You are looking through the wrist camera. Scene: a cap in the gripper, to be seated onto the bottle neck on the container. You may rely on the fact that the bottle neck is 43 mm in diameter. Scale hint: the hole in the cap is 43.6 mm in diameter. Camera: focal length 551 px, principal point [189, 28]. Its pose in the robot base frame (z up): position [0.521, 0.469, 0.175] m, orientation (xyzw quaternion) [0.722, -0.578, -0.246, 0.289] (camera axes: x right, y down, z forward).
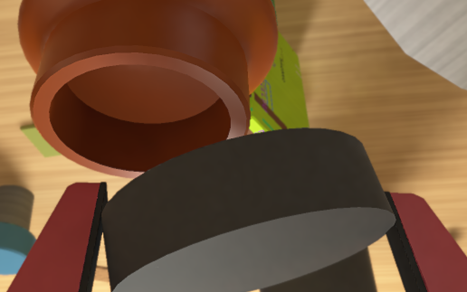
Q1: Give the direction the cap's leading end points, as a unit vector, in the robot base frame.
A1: [0.10, 0.27, -0.96]
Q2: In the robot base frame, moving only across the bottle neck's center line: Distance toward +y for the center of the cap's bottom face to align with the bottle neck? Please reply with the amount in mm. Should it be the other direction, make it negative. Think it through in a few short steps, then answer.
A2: Move to the right ≈ -18.0 mm, along [0.19, -0.98, 0.00]
Move away from the viewer ≈ -0.7 mm, along [-0.98, -0.19, 0.00]
y: -18.0 × -0.98 + -0.7 × -0.19 = 17.8 mm
So: 17.8
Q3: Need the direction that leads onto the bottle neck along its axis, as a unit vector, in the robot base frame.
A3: [0.00, 0.00, -1.00]
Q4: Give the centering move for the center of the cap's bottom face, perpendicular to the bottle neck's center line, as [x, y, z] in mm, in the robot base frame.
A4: [-2.7, 17.8, 0.0]
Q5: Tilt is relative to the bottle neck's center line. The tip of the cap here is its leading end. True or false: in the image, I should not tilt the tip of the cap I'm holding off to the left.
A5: True
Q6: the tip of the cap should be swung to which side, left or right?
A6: right
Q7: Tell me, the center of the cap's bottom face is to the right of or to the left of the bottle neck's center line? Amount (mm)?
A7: Right, 18.0 mm
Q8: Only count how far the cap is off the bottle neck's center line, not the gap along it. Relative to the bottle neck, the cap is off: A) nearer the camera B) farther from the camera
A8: B
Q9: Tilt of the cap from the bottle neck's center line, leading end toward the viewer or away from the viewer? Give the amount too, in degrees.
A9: Toward, 9°
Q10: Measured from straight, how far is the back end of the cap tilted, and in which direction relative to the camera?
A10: 9°, away from the camera
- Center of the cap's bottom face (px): [235, 192]
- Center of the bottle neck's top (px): [140, 124]
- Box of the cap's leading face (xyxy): [101, 126, 363, 240]
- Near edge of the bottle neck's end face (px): [135, 52]
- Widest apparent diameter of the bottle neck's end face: 213 px
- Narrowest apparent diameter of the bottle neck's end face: 126 px
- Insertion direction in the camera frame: [0.02, -0.70, 0.71]
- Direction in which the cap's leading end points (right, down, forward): [-0.22, -0.79, 0.57]
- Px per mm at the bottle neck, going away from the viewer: 3.0
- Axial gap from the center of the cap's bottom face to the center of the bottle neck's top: 13.4 mm
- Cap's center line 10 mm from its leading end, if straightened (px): [237, 247]
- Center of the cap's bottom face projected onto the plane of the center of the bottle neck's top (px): [232, 129]
